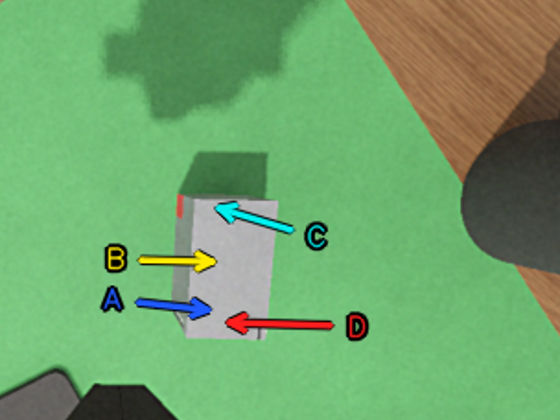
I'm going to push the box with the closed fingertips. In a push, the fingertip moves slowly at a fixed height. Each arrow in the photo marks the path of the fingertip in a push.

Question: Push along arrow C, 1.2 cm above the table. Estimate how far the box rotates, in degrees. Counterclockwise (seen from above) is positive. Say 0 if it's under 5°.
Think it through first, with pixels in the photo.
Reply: The push goes from [290, 229] to [219, 208].
In the photo, it goes mostly left.
The center of mass is at [217, 261]. Projected to the push's height, it's at [211, 256].
The push's line passes above the center of mass.
Pushing left, above the center of mass, turns it counterclockwise.
Answer: 43
